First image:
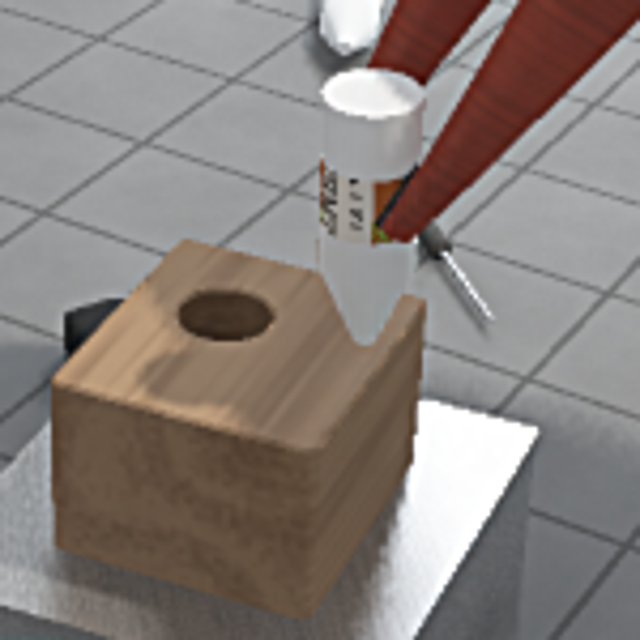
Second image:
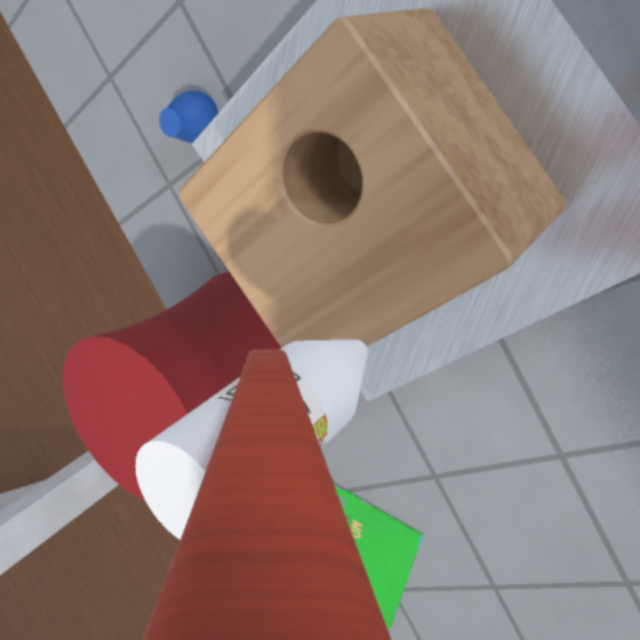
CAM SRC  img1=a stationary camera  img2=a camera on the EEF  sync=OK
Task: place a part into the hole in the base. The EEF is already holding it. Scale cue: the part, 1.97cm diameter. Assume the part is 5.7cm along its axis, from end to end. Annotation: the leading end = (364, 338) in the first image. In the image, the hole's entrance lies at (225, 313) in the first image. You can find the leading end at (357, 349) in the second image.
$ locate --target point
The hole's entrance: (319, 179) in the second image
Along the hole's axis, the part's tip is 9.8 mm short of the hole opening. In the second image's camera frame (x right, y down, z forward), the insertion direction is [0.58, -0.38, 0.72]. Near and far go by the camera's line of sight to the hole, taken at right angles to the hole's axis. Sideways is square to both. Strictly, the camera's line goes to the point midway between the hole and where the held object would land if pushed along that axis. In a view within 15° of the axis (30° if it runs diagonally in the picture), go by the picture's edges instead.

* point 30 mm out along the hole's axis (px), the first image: (228, 192)
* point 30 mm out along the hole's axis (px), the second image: (236, 216)
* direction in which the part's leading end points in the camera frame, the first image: [-0.03, 0.87, 0.49]
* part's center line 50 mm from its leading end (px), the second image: (208, 472)
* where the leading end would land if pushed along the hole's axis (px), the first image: (361, 378)
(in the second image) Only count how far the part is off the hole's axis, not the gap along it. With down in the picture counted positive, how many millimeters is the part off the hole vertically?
36 mm
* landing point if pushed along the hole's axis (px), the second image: (378, 332)
